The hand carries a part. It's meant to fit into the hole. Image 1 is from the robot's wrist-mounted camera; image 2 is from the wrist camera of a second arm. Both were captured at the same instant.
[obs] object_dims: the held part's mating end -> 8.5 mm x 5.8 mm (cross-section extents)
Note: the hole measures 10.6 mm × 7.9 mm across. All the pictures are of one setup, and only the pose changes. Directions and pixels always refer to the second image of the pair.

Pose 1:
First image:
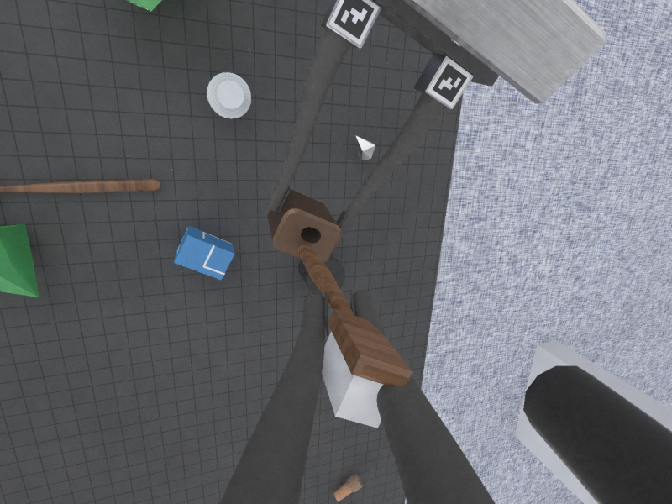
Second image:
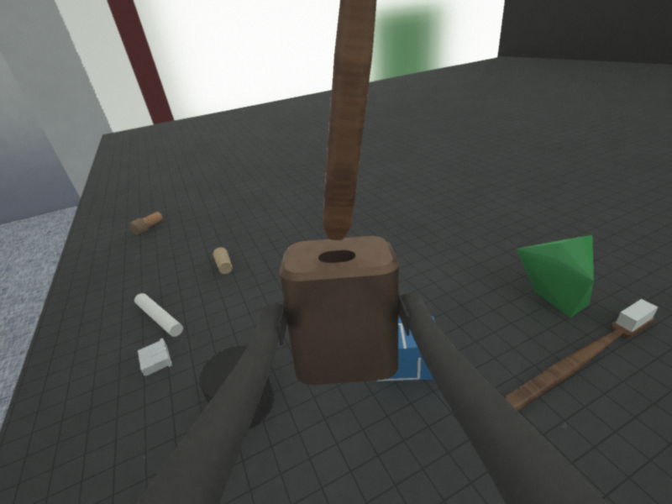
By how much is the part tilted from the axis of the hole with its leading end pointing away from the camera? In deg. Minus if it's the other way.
12.3
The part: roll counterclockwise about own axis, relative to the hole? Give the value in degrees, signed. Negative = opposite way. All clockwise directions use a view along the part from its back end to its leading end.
0.9
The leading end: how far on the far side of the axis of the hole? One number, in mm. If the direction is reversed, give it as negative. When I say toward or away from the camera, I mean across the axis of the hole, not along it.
7.6
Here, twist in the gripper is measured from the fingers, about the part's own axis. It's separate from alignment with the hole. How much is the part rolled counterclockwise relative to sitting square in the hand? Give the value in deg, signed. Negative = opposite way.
-27.8

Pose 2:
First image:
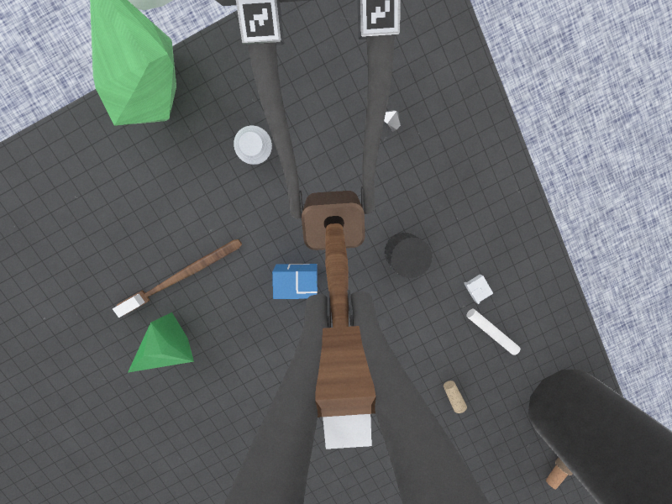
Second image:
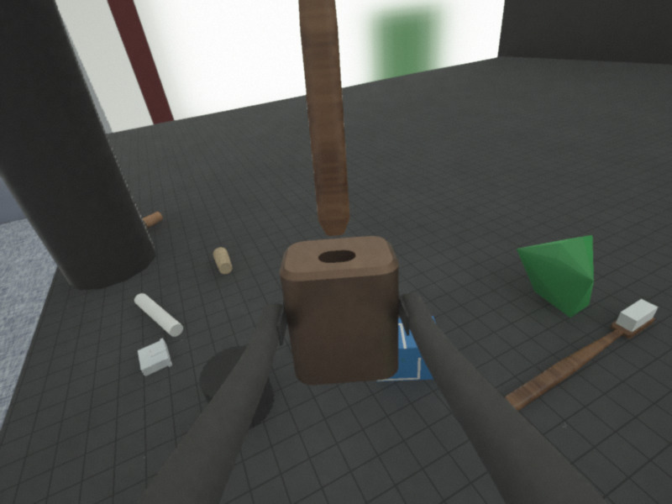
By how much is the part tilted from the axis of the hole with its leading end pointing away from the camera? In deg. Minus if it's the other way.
0.0
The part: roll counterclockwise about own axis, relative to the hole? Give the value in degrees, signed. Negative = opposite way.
0.0
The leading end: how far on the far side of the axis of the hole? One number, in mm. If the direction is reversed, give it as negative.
0.0
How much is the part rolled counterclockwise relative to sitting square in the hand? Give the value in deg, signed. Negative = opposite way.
0.0

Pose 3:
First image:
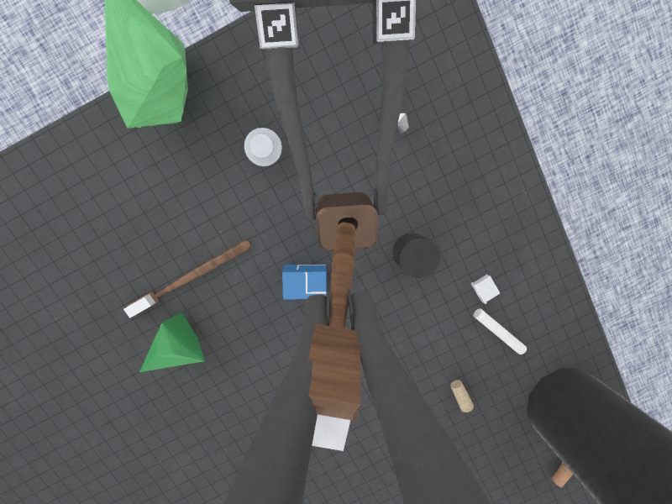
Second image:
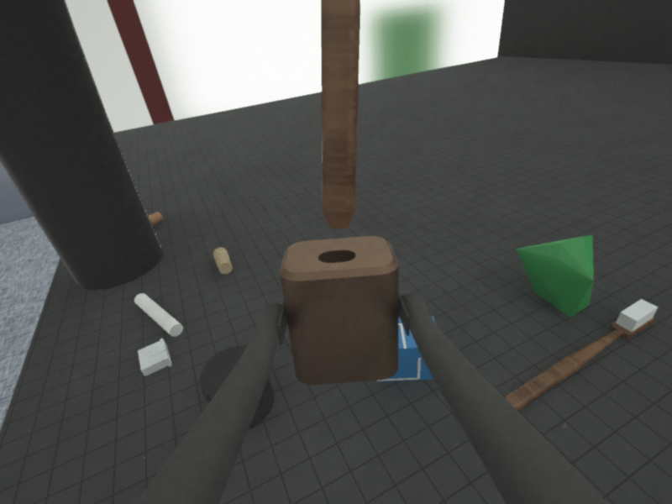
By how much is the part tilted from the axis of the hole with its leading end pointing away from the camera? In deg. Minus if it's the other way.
-0.1
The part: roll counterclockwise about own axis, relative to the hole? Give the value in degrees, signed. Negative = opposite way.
-13.2
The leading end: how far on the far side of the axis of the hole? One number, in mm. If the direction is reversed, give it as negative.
-2.1
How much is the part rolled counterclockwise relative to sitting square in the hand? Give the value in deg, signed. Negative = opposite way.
-13.1

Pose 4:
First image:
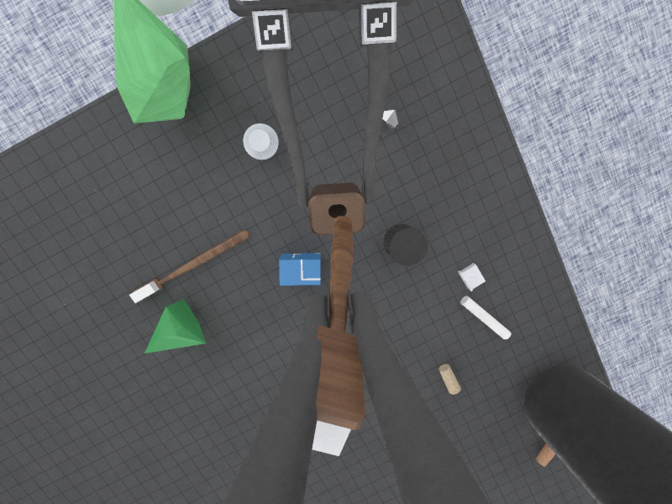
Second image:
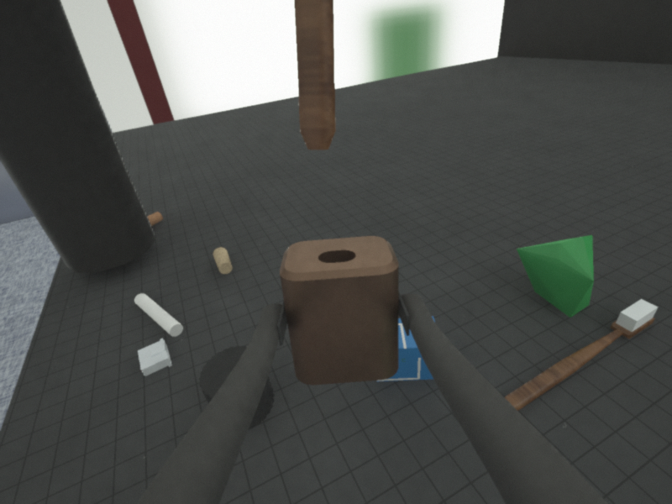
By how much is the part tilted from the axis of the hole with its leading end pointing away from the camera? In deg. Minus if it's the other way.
-2.4
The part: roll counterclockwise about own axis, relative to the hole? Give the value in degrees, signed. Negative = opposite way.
-20.8
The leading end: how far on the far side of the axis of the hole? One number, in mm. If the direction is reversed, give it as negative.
-2.7
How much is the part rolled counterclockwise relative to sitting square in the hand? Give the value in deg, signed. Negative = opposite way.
-20.7

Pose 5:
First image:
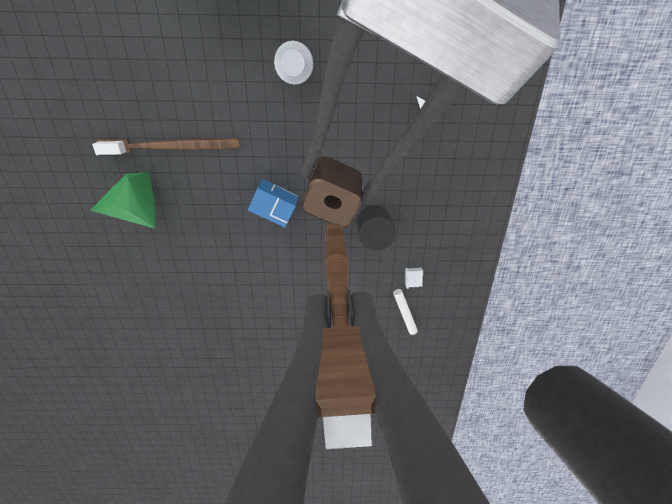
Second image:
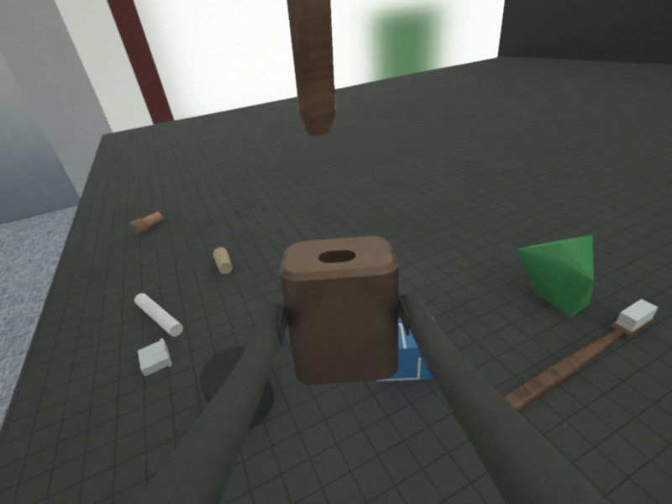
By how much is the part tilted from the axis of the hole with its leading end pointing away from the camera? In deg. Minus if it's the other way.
16.6
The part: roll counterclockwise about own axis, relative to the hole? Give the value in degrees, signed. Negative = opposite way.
27.9
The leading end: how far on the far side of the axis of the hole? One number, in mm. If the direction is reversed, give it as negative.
-5.0
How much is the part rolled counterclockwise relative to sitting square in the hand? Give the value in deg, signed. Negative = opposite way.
0.0

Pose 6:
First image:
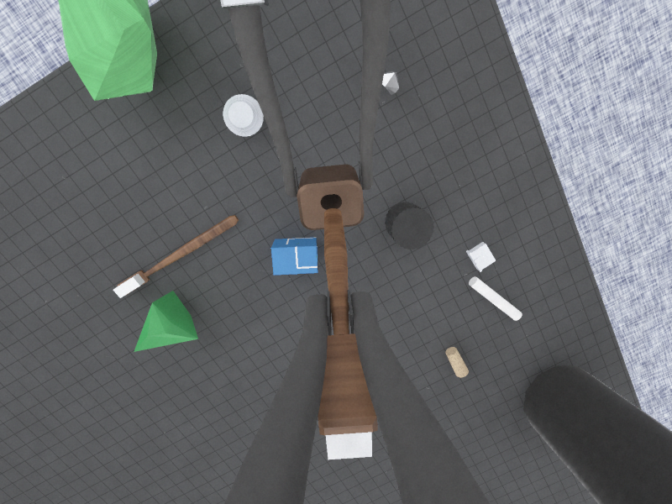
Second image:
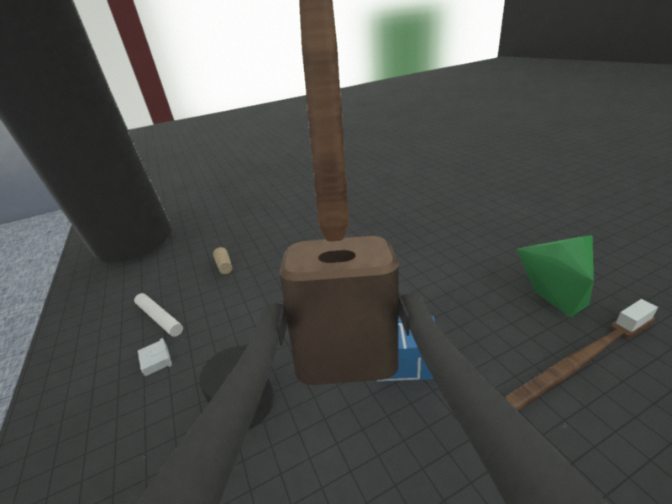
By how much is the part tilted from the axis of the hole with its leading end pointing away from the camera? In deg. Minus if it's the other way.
0.0
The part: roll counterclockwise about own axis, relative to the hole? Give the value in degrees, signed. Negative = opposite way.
-2.0
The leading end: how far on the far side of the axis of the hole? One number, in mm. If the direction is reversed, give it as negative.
3.7
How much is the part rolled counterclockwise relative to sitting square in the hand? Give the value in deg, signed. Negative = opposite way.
0.0
